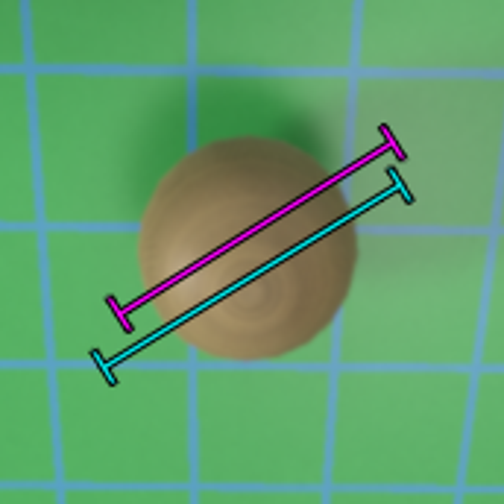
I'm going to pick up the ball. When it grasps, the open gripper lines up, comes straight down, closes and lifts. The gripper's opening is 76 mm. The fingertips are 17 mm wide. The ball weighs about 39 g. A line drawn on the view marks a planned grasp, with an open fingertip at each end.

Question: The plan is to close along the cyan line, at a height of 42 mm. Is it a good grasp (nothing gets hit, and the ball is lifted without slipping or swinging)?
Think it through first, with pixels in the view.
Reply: Open fingertips: (103, 367) and (400, 185)
Way in: clear.
The fingers overlap it by 8 mm from their tips.
They meet a corner or a slope.
That's too steep for friction to hold.
Answer: No
